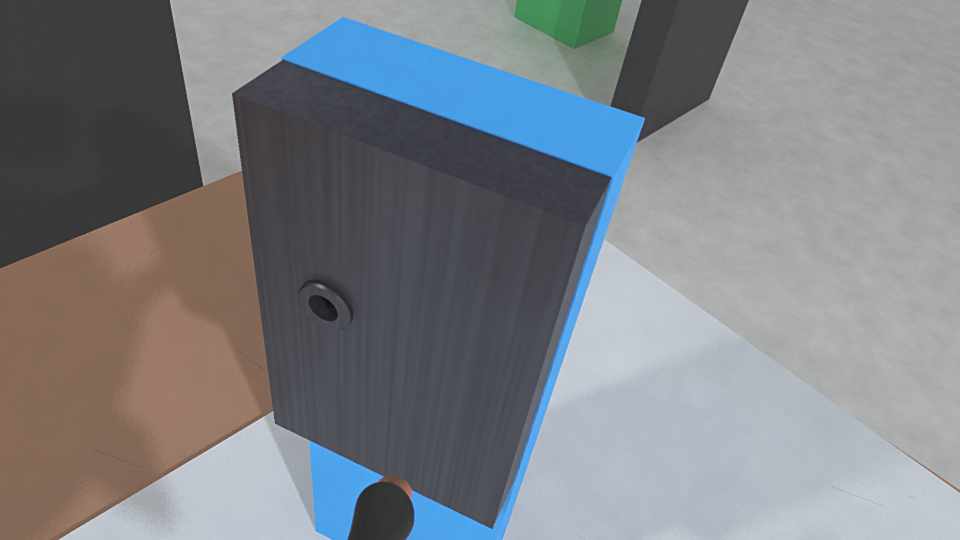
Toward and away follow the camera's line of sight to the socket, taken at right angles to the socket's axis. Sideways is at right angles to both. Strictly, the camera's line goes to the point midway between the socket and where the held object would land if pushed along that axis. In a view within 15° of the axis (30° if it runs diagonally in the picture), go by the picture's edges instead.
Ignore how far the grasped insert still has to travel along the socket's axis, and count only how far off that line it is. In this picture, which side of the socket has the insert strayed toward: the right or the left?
It has strayed toward the right.

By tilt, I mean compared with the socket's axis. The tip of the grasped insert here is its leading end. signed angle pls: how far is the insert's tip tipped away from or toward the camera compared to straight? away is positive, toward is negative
+18°

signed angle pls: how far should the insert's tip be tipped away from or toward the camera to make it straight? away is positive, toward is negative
-18°

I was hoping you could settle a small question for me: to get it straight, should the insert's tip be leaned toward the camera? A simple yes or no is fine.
Yes

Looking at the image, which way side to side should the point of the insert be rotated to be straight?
Right

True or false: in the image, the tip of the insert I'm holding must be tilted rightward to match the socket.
True

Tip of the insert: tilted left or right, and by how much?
Left by 5°
